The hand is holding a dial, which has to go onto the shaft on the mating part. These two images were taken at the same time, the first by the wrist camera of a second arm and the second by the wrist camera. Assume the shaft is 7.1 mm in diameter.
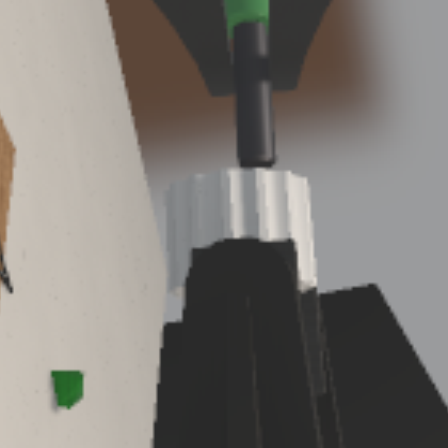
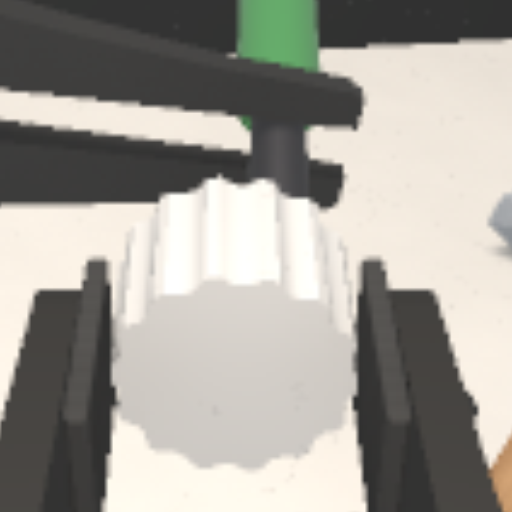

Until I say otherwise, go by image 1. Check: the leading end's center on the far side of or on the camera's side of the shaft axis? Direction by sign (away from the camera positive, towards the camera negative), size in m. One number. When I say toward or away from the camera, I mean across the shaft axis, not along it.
-0.0044
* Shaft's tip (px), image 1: (257, 165)
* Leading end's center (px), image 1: (236, 188)
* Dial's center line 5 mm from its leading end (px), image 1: (238, 216)
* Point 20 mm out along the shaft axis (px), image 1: (263, 273)
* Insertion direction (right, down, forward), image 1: [-0.04, -0.96, 0.29]
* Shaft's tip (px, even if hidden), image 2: (279, 224)
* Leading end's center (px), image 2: (233, 274)
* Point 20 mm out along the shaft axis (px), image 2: (280, 335)
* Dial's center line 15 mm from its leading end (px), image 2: (234, 362)
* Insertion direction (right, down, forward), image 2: [0.03, -0.59, 0.81]
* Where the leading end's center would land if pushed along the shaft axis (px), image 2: (234, 245)
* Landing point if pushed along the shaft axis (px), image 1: (235, 158)
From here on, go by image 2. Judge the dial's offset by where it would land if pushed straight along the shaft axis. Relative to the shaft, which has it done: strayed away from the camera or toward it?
away
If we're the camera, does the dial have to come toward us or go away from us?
toward us
